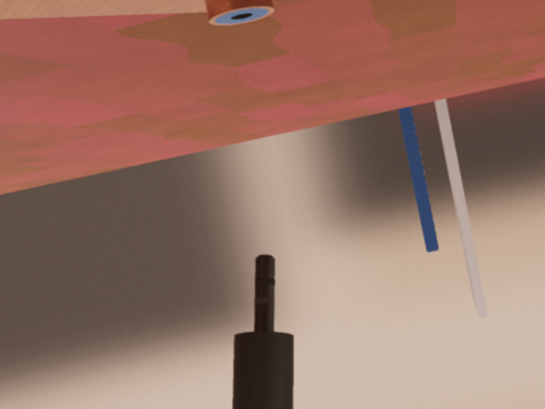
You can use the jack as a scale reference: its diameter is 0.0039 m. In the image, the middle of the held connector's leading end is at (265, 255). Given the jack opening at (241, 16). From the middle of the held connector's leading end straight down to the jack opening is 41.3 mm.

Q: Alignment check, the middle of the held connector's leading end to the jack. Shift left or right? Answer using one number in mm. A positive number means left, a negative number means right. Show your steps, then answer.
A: Tip at (265, 255), jack at (241, 16)
Gap along the axis ≈ 41.3 mm
Pushed straight in, it lands at (215, 19)
Its miss has a component of 26.8 px left
Scale that way ≈ 5.84 px/mm
Offset = 26.8 / 5.84 = 4.6 mm
=> -4.6
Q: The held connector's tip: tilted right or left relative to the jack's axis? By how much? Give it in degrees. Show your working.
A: Tip at (265, 255)
20 mm back along its center line: (263, 371)
If it were straight, that would be at (288, 366)
The difference has a component of 24.4 px left
At about 5.85 px/mm, that's 24.4 / 5.85 = 4.2 mm
Its rear end leans asin(4.2 / 20) = 12° that way, so its tip points right
=> 12° right
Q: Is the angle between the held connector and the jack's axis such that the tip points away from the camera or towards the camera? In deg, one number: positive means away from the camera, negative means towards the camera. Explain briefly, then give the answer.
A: If it were straight, the held connector would be seen about 94° from end-on
It's seen about 76° from end-on
Its rear end leans 94 - 76 = 18° towards the camera, so its tip points away from the camera
=> 18
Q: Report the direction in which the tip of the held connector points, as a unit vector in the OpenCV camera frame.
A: [-0.01, -0.96, 0.26]
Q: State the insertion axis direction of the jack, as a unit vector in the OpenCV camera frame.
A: [-0.20, -0.98, -0.07]
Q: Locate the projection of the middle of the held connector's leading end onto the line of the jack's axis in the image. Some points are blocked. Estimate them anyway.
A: (290, 250)
